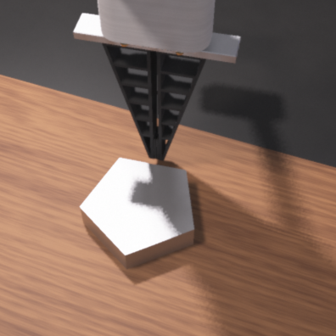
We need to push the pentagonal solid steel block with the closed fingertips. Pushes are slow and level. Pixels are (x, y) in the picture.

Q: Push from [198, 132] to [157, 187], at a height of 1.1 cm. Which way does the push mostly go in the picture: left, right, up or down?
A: down

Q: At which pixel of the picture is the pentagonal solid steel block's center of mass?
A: [141, 210]

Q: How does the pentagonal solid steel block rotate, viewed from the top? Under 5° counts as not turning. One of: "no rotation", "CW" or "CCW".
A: no rotation
